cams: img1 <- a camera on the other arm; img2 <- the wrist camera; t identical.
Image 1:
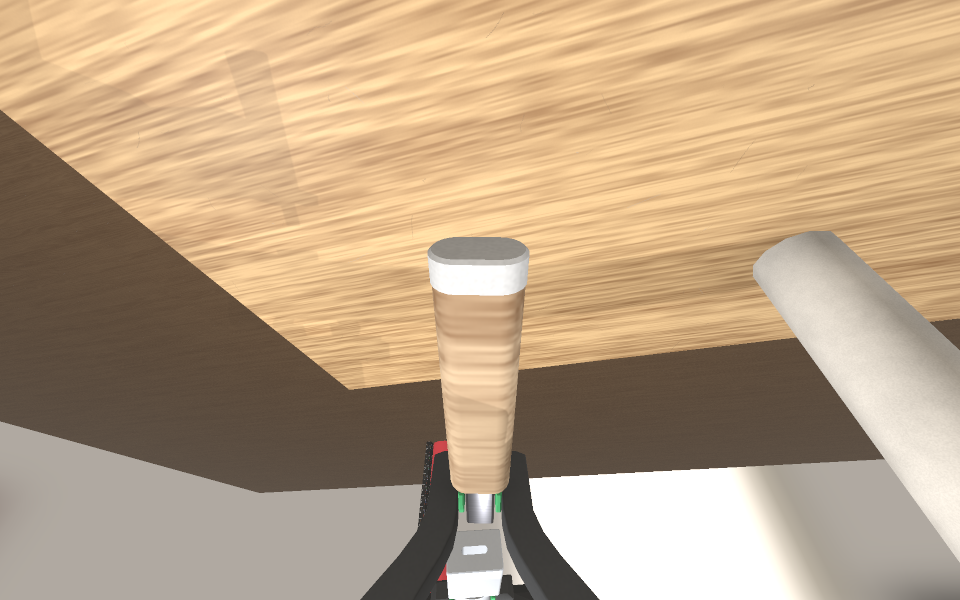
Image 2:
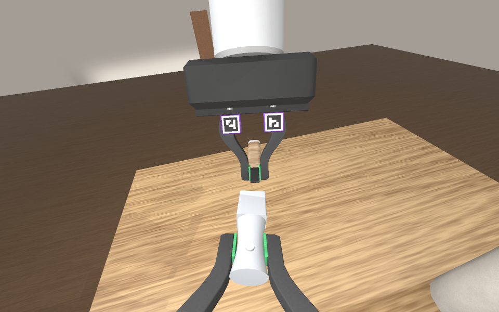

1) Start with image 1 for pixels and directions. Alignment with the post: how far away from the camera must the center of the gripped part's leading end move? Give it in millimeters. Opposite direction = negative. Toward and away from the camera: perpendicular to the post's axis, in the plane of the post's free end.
+0.4
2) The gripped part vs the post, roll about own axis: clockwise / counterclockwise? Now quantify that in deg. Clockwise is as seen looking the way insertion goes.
clockwise, 5°
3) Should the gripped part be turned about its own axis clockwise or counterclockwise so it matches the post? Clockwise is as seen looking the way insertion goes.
counterclockwise
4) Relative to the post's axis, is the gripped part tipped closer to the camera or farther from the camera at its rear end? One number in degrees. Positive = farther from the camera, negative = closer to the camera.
0
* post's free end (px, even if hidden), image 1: [480, 520]
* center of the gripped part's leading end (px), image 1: [474, 550]
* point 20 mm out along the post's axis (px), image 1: [480, 548]
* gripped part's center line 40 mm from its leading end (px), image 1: [472, 591]
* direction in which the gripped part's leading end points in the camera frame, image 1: [0.03, -0.83, -0.56]
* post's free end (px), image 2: [254, 182]
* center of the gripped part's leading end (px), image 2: [252, 197]
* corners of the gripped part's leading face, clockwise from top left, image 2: [240, 190], [265, 191], [264, 204], [240, 203]
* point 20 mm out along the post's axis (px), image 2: [255, 197]
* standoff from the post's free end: 20.3 mm
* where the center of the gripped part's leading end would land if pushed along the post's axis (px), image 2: [252, 182]
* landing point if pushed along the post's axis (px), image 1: [473, 522]
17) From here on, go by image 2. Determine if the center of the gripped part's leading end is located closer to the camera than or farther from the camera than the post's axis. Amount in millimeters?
closer, 0.4 mm
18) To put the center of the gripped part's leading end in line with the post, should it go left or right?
right
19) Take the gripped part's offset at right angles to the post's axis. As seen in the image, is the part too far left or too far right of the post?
Too far left
